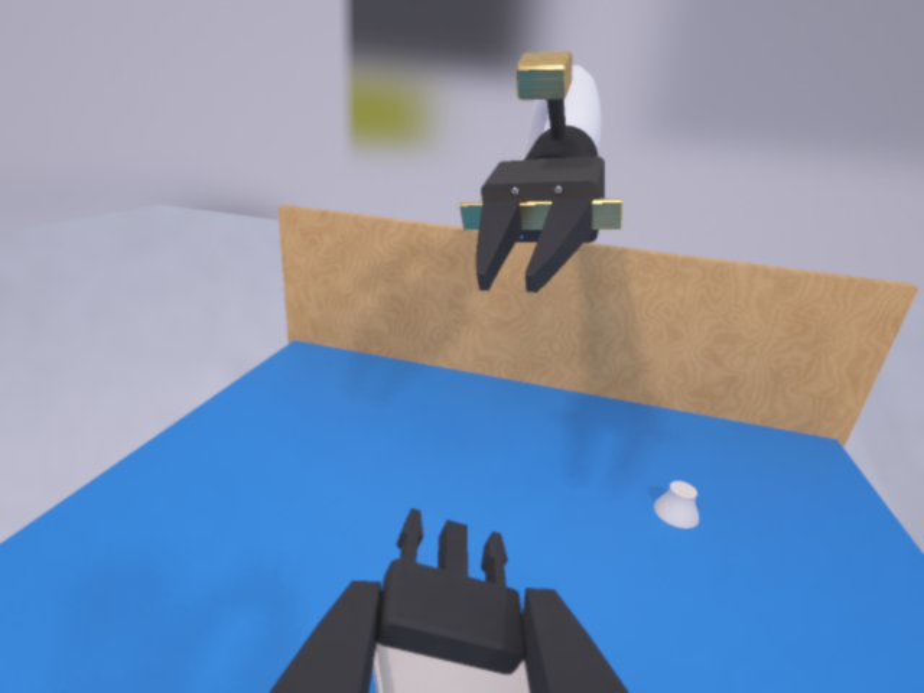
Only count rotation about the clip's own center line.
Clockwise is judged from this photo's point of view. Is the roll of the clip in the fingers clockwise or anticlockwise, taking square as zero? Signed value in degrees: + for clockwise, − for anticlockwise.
17

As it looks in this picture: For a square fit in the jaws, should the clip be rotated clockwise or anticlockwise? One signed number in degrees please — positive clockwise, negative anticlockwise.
-17
